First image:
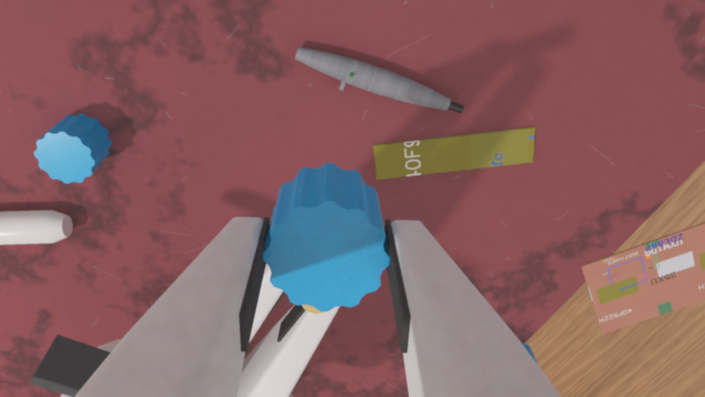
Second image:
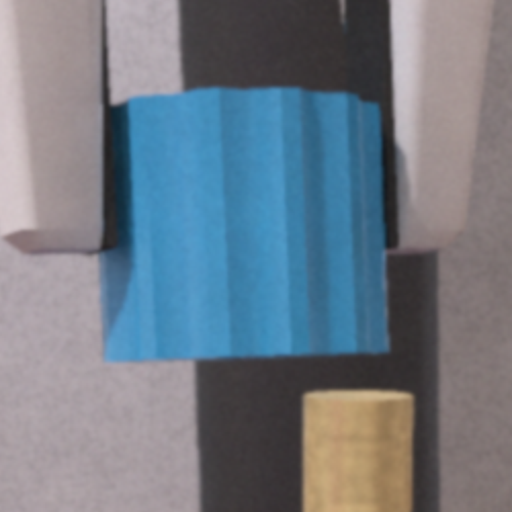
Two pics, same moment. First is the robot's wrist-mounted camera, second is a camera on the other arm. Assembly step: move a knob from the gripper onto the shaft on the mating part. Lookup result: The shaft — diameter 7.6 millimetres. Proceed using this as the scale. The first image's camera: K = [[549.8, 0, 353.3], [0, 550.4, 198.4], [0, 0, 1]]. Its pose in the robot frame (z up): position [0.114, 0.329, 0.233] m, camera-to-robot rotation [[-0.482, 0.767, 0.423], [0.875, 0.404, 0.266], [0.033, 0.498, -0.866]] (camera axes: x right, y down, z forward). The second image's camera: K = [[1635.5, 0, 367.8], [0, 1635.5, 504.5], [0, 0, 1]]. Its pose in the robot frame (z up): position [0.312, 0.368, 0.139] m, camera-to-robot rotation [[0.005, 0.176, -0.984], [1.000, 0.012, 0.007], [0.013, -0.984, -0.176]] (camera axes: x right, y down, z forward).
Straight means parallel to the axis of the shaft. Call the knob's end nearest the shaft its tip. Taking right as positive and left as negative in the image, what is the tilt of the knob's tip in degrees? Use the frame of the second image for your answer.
2.5°

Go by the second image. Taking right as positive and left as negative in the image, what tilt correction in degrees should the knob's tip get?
-2.5°

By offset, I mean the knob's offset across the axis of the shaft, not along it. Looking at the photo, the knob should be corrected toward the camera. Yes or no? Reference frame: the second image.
Yes

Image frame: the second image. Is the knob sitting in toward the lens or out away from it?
out

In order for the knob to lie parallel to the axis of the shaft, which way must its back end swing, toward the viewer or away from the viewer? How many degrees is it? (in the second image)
4.0° toward

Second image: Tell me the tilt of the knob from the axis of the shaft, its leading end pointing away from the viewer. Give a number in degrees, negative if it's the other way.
-4.0
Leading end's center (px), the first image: (327, 213)
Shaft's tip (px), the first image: (316, 301)
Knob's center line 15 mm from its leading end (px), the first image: (327, 245)
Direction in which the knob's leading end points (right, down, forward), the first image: [-0.03, -0.40, 0.91]
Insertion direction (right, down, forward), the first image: [-0.04, -0.48, 0.88]
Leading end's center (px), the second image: (245, 357)
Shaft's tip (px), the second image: (358, 395)
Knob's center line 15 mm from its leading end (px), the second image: (237, 179)
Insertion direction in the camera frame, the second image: [-0.01, 0.99, 0.15]
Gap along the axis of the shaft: 1 mm
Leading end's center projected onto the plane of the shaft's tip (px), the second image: (245, 370)
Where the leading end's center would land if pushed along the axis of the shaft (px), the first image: (327, 210)

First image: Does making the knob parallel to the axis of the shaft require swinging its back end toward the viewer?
No

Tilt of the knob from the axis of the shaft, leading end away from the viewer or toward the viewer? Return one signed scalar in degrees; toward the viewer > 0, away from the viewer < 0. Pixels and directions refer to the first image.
-4.7
